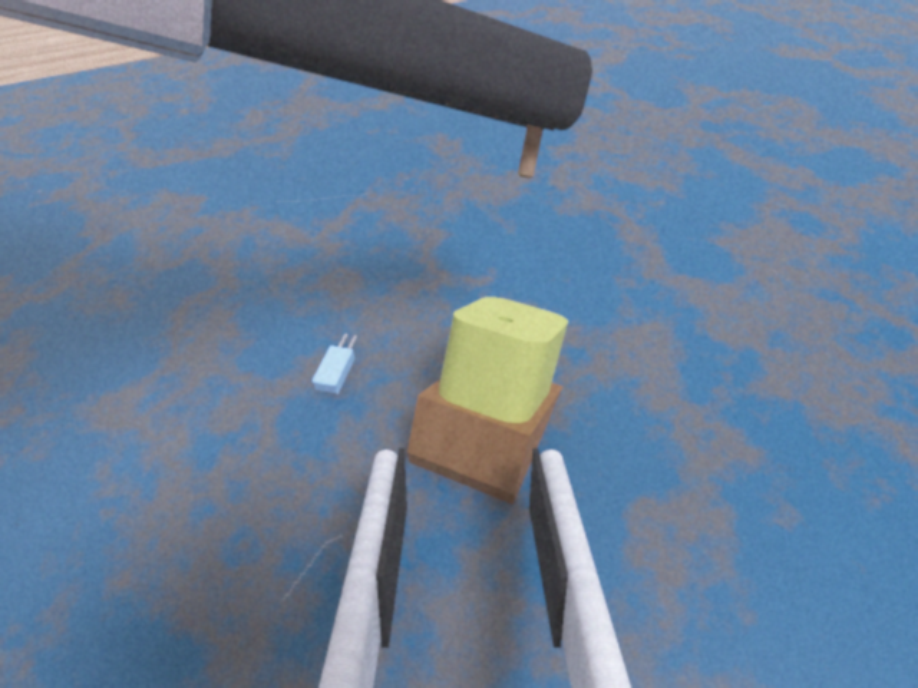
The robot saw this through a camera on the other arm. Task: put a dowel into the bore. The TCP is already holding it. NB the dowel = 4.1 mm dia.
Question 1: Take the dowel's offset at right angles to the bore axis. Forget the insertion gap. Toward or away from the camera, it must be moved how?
Away from the camera

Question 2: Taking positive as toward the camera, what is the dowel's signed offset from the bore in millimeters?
+3.4 mm

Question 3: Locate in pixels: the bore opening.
[505, 319]

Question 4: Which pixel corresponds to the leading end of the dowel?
[525, 177]

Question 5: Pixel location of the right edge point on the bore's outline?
[513, 321]

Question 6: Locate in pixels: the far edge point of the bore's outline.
[505, 317]

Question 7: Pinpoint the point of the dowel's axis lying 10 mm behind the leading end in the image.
[533, 135]

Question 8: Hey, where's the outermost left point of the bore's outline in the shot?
[497, 317]

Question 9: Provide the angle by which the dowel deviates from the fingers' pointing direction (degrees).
88

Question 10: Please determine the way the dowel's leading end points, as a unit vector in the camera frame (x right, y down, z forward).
[-0.17, 0.92, 0.34]

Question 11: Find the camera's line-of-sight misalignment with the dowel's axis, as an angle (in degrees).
88

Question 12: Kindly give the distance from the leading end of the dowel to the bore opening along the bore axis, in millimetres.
37.8

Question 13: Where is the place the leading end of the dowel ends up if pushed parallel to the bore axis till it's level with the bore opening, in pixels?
[493, 320]
